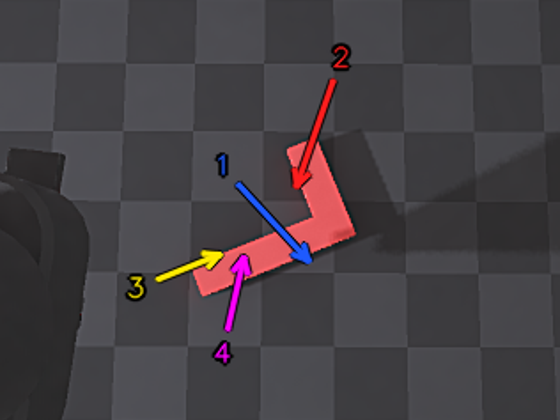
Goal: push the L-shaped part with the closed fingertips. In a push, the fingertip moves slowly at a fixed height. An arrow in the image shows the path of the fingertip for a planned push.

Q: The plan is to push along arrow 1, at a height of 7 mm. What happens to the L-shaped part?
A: It slides, and turns counterclockwise by about 30° (seen from above).
